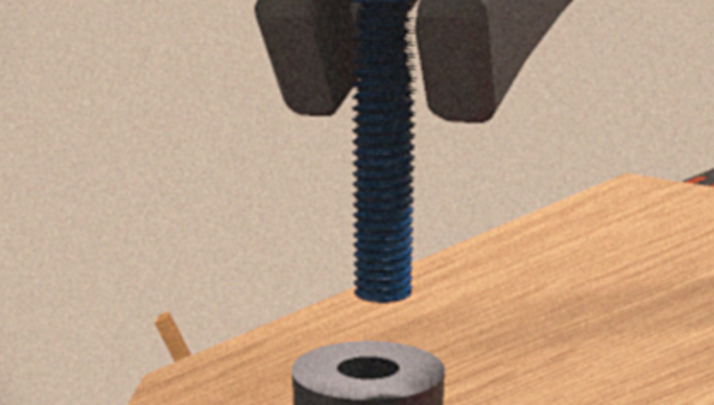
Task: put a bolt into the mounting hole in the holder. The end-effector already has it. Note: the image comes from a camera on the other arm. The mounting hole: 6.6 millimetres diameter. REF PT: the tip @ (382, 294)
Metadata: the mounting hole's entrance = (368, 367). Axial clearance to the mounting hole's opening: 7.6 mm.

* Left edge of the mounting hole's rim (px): (336, 367)
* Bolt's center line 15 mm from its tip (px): (383, 137)
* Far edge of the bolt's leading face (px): (382, 285)
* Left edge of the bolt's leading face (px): (353, 294)
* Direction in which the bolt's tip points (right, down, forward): [0.01, 0.90, 0.44]
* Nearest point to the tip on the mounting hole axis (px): (368, 296)
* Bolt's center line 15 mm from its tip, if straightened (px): (384, 136)
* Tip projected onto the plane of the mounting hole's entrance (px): (382, 365)
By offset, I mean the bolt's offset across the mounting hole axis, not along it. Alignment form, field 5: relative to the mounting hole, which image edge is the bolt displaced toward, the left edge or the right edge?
Right edge
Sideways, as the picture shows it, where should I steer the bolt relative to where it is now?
Further left
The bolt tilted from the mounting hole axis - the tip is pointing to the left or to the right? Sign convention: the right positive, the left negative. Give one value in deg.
0
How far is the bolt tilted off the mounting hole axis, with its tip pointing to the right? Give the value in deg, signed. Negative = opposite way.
0
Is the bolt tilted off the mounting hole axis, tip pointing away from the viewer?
Yes
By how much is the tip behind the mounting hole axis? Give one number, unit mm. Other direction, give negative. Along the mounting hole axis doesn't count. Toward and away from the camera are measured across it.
0.7
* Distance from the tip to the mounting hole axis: 1.6 mm
